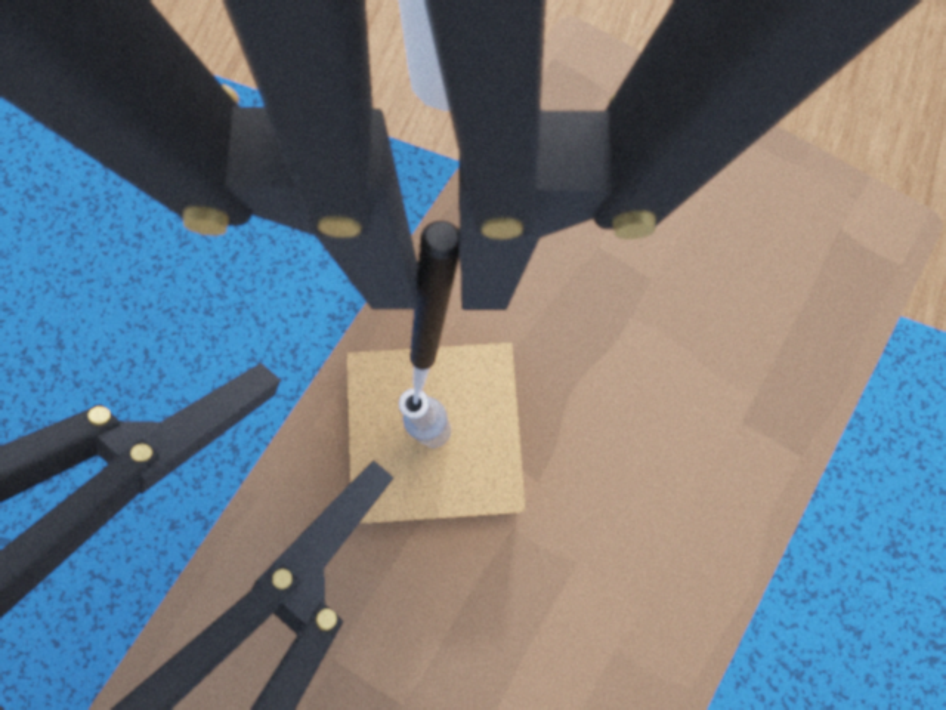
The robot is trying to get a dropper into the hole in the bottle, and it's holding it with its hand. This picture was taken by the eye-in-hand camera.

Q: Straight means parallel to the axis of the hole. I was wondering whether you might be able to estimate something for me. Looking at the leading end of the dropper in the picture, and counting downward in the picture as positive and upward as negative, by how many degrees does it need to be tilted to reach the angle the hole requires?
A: -7°
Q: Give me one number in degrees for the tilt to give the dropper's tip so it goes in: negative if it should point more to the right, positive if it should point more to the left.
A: -7°
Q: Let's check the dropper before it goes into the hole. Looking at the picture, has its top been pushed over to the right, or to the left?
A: Right
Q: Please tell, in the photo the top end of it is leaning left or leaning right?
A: right
